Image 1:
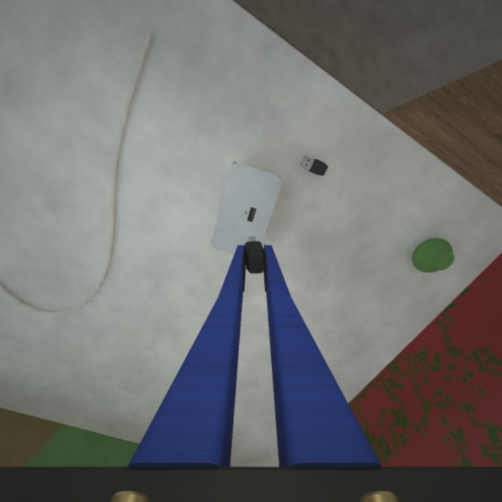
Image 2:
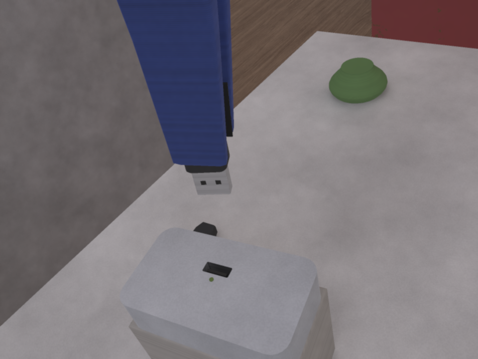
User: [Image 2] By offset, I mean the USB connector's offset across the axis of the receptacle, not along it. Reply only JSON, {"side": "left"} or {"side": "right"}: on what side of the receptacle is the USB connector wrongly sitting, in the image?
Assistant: {"side": "right"}

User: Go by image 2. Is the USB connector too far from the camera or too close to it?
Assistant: Too close to the camera, by 5.7 mm.

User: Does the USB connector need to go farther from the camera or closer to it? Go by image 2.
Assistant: Farther from the camera, by 5.7 mm.

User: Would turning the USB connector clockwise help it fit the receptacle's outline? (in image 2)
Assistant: Yes.

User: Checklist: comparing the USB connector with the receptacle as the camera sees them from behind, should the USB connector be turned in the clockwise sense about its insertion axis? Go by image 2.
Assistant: Yes

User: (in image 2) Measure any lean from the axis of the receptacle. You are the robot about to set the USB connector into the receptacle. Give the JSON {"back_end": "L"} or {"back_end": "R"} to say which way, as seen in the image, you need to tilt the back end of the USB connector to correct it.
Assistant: {"back_end": "L"}

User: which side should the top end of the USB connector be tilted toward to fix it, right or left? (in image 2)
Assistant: left
